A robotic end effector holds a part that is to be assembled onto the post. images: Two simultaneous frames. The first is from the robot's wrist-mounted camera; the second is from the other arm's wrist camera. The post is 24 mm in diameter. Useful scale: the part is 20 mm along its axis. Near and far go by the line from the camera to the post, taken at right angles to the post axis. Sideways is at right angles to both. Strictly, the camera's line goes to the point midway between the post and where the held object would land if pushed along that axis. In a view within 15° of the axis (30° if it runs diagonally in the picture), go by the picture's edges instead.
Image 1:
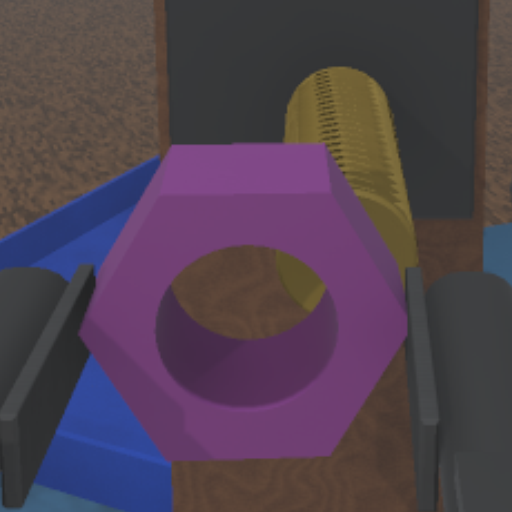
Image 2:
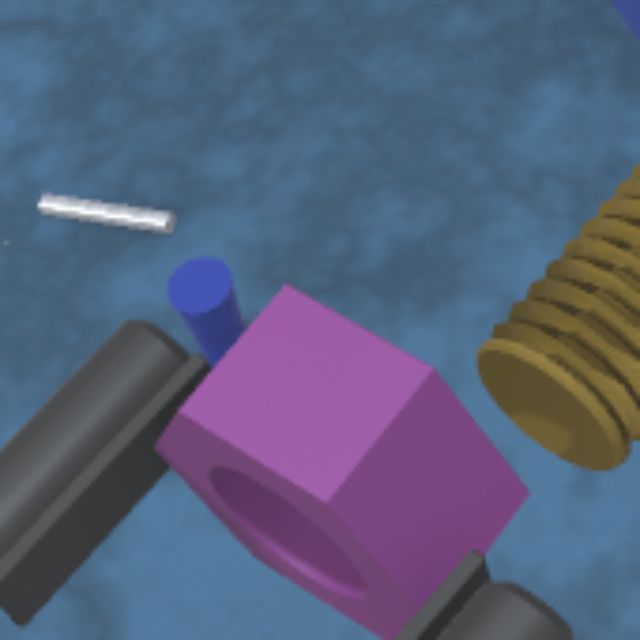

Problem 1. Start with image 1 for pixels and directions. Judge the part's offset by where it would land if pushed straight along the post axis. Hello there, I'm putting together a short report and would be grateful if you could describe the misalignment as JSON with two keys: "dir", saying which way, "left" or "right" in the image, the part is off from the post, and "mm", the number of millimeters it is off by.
{"dir": "left", "mm": 15}
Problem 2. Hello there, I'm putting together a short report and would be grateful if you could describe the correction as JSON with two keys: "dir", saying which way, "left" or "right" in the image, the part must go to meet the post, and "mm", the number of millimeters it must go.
{"dir": "right", "mm": 15}
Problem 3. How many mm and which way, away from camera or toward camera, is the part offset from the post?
4 mm toward the camera.
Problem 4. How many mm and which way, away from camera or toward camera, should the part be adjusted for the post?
4 mm away from the camera.
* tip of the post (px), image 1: [346, 258]
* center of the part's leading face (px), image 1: [249, 265]
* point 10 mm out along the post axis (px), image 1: [348, 285]
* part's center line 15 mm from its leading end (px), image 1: [247, 311]
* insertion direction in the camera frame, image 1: [-0.03, -0.22, 0.97]
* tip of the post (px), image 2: [544, 411]
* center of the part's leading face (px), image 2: [386, 408]
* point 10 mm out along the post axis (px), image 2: [496, 469]
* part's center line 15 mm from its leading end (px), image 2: [313, 499]
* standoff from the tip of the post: 13 mm
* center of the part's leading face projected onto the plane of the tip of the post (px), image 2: [448, 336]
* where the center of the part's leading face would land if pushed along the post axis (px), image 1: [254, 232]
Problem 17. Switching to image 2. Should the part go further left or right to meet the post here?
right
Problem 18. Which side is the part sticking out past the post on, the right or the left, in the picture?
left
